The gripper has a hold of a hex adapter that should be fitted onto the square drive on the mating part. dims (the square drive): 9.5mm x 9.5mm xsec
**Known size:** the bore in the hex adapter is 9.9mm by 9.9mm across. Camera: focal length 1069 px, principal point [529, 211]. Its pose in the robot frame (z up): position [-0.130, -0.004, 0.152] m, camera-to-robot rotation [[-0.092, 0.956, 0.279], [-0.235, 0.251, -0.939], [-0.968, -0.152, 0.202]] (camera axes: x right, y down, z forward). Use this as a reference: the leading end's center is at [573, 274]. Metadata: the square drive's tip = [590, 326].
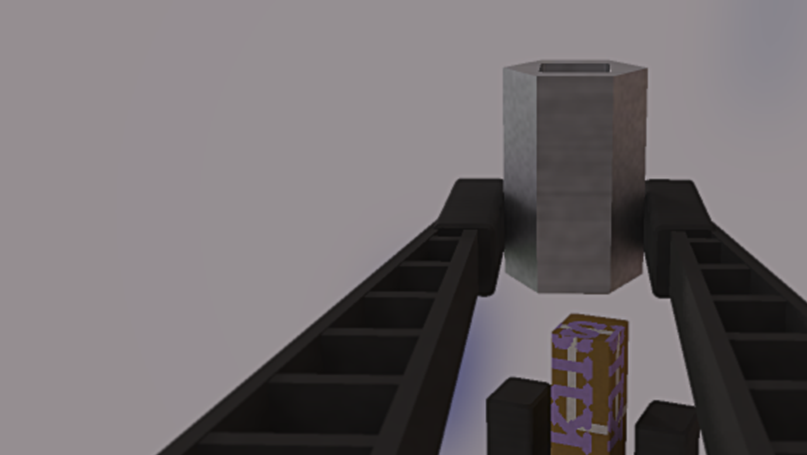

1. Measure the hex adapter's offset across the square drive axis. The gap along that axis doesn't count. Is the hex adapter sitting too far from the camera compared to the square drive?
No
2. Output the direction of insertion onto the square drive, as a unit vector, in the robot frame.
[1.00, 0.00, -0.10]
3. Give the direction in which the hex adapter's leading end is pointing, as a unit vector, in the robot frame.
[1.00, 0.00, -0.10]
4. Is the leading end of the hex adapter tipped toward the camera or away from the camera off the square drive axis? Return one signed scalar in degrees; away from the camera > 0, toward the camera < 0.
0
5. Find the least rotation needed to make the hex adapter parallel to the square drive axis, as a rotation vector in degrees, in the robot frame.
[0, 0, 0]
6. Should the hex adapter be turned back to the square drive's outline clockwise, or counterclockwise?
clockwise
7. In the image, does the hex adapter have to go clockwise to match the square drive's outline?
Yes.
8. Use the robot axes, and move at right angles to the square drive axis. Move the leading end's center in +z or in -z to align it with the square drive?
-z
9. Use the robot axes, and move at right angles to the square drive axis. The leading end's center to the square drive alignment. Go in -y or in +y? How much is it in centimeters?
-y, 0.15 cm
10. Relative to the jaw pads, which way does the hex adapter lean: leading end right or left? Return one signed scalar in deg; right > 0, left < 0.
0
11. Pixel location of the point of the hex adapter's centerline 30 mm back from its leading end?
[575, 71]
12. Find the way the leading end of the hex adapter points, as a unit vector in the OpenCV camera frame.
[0.00, 0.97, 0.26]
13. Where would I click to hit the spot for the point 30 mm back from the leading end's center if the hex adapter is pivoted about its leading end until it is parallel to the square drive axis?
[575, 71]
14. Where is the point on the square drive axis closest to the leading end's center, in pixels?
[591, 272]
